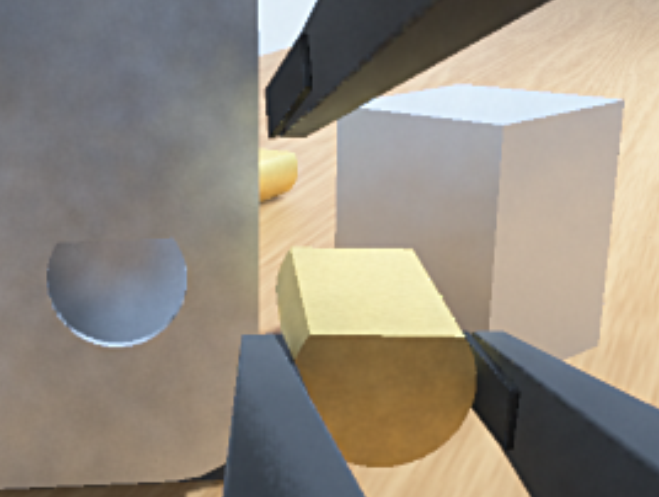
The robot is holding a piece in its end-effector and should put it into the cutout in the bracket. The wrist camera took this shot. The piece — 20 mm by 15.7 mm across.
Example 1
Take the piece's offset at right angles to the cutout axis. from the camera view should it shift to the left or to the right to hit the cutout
to the left
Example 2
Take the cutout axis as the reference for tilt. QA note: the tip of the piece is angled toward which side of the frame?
Right
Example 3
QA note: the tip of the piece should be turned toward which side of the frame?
Left
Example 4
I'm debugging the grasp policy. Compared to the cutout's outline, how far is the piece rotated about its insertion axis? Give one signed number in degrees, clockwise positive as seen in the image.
2°
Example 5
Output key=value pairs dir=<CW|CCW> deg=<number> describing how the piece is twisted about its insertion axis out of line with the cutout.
dir=CW deg=2
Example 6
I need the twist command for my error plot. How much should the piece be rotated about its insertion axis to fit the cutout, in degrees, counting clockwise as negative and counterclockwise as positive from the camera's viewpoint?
2°
